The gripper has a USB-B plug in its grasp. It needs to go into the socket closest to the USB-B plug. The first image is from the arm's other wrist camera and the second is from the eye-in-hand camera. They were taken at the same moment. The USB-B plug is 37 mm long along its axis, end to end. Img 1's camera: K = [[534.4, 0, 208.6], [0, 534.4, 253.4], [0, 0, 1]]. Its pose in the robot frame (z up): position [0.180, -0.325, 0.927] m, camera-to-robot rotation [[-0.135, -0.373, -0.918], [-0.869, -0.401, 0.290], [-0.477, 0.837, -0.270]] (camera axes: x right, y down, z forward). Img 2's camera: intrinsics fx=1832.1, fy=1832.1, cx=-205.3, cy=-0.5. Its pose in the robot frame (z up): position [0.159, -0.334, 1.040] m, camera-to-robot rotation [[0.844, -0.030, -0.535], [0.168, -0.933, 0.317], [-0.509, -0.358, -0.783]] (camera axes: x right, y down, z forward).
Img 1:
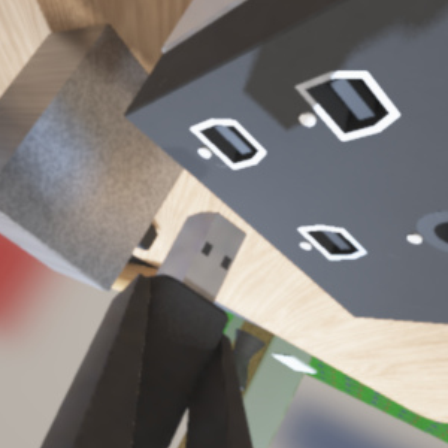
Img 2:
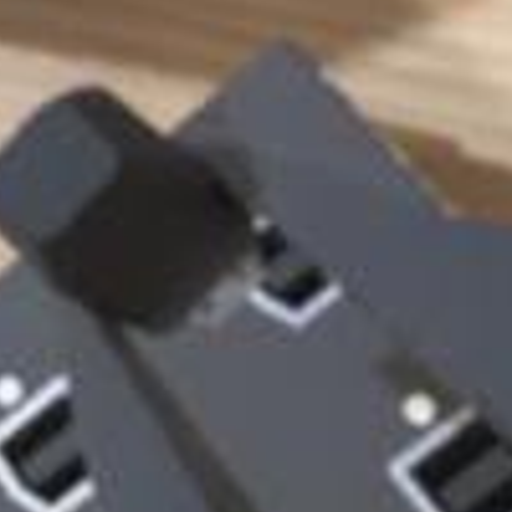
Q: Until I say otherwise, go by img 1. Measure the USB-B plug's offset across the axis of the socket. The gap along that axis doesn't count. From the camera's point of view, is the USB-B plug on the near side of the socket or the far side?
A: The far side.
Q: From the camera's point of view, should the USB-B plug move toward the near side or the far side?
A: Toward the near side.
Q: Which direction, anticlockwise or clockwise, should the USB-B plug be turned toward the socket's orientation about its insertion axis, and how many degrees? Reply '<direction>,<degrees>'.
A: clockwise,7.1
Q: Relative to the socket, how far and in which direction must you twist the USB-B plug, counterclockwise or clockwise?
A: Twist it 7.1° clockwise.
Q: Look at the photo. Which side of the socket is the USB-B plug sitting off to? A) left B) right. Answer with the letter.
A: B
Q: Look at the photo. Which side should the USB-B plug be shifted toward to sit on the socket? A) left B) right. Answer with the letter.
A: A
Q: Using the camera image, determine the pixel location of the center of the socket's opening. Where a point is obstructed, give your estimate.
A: [231, 143]
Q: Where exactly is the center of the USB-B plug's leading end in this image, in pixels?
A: [220, 226]
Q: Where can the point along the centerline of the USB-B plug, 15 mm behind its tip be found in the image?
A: [174, 315]
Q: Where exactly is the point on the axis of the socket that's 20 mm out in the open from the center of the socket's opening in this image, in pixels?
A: [171, 253]
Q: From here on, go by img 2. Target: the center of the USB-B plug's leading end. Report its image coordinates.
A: [210, 269]
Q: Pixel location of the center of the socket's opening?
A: [295, 257]
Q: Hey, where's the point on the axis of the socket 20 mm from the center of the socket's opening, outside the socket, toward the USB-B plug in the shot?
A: [231, 210]
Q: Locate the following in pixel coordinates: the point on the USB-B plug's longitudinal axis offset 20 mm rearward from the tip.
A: [132, 220]
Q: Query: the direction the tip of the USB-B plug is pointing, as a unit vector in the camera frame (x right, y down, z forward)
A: [0.47, 0.30, 0.83]
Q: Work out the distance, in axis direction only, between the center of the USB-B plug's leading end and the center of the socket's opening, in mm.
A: 11.9 mm
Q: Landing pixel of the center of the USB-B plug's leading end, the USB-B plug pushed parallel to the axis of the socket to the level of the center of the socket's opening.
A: [249, 294]
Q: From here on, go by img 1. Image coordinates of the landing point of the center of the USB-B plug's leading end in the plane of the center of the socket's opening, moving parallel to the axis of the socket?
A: [252, 163]
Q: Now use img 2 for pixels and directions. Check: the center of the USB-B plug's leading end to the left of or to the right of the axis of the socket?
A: Left
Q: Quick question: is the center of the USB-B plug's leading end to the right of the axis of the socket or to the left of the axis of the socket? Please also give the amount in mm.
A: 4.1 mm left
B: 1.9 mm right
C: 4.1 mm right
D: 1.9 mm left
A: A
